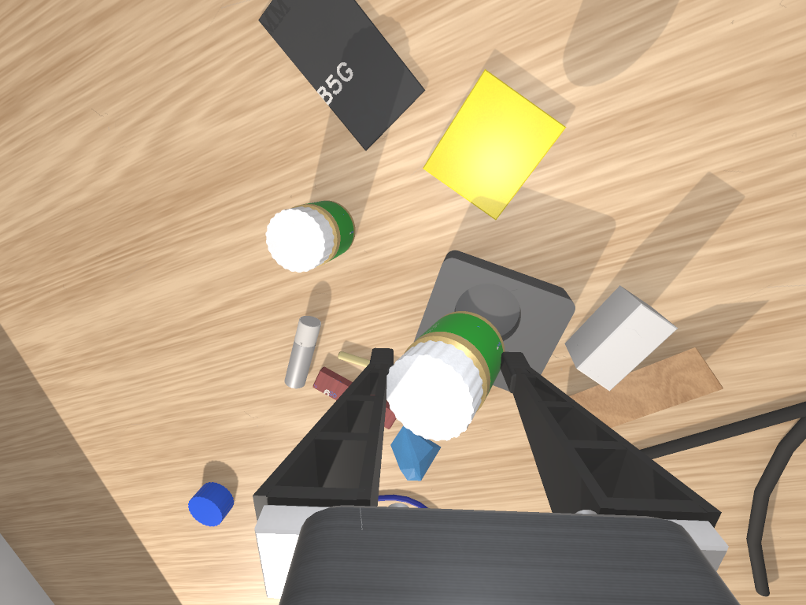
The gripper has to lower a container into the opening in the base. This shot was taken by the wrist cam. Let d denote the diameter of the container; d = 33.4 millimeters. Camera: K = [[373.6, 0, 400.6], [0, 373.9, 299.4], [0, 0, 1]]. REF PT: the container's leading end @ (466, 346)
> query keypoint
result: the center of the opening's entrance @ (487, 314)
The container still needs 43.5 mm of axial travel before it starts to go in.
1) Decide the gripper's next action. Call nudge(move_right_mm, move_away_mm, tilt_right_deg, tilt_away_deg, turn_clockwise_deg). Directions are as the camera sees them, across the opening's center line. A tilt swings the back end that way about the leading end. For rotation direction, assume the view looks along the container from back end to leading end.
nudge(8.9, 1.4, 14, 2, 0)
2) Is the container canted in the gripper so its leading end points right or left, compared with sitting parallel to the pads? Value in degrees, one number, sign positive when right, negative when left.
25
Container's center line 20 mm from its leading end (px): (451, 365)
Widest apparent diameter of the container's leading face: 69 px
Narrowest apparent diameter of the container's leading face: 59 px
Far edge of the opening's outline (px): (485, 344)
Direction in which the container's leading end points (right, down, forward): [0.44, -0.27, 0.86]
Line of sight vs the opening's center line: 21 deg
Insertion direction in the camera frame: [0.21, -0.32, 0.93]
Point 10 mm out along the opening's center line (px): (487, 321)
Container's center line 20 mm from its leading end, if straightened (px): (464, 368)
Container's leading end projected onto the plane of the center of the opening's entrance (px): (470, 311)
